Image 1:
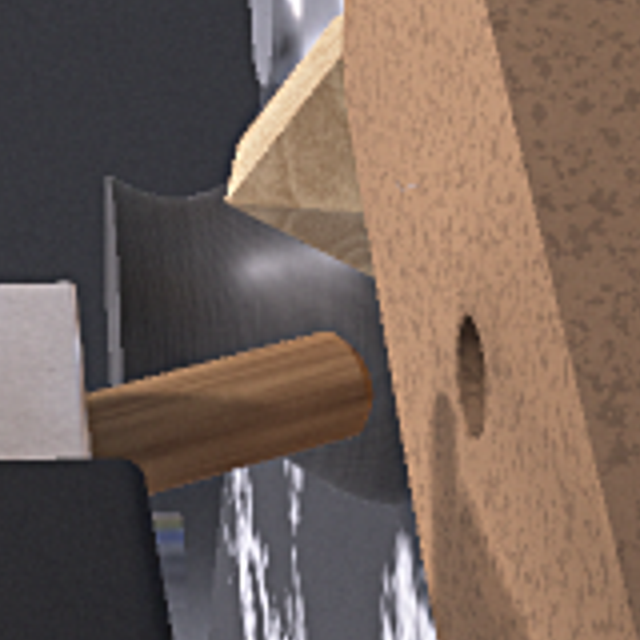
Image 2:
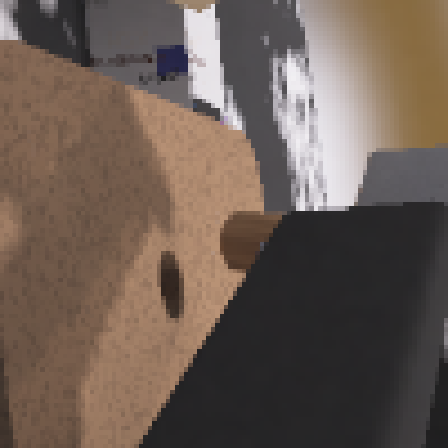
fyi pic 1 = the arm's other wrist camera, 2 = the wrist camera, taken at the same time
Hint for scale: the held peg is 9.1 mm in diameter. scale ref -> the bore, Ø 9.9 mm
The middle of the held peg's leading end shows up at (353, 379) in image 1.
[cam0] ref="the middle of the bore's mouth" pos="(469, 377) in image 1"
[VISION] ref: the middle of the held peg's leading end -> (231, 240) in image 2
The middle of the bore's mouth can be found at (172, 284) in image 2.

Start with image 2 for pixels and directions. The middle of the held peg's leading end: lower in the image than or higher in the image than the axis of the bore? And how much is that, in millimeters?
Higher, 5.7 mm
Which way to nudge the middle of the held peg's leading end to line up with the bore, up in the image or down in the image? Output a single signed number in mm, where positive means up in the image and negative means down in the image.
-5.7
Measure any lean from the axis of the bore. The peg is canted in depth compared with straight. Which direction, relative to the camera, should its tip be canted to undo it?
Toward the camera
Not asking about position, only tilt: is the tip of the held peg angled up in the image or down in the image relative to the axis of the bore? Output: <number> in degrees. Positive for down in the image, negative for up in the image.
-9.3
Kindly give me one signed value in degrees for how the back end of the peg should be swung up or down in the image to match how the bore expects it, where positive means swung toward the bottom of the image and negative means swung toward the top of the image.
-9.3°
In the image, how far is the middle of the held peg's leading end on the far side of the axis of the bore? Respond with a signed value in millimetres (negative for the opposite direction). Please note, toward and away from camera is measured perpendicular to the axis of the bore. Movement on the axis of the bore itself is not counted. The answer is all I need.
+3.2
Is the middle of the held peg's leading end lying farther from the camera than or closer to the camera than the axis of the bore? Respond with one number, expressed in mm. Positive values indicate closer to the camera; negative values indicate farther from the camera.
-3.2
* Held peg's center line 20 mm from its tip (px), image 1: (140, 438)
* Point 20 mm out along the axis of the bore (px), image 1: (222, 384)
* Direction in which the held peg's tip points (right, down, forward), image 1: [0.93, -0.19, 0.31]
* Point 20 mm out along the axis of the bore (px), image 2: (311, 273)
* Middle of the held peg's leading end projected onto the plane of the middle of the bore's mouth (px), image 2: (174, 244)
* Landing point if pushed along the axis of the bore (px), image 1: (450, 376)
